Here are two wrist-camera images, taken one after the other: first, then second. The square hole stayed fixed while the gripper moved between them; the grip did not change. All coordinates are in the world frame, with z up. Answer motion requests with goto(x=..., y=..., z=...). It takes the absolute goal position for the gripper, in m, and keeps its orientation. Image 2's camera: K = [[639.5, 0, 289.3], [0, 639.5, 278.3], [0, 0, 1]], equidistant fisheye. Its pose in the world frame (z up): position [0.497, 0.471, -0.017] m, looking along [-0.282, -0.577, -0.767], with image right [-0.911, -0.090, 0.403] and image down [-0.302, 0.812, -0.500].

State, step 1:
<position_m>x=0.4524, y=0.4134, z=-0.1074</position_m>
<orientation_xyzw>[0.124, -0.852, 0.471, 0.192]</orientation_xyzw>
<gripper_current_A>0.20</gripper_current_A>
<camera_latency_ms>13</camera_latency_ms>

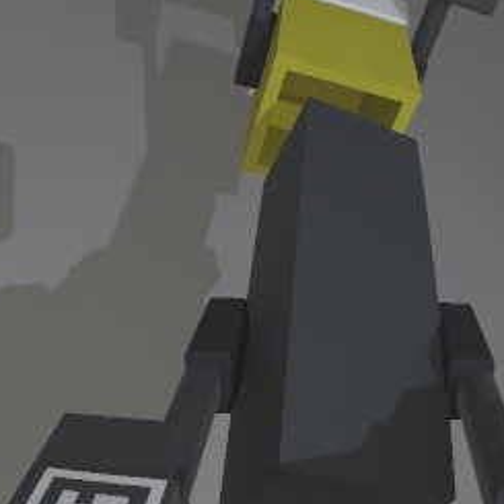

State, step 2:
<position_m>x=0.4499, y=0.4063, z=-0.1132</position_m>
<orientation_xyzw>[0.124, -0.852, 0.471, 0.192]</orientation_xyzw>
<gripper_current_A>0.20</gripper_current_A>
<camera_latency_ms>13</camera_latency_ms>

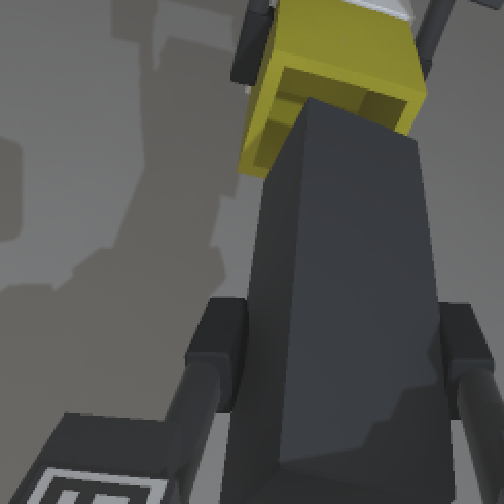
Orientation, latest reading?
[0.124, -0.852, 0.471, 0.192]
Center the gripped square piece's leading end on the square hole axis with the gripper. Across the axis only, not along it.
goto(x=0.4526, y=0.4064, z=-0.1138)
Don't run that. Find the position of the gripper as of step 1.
x=0.4524, y=0.4134, z=-0.1074
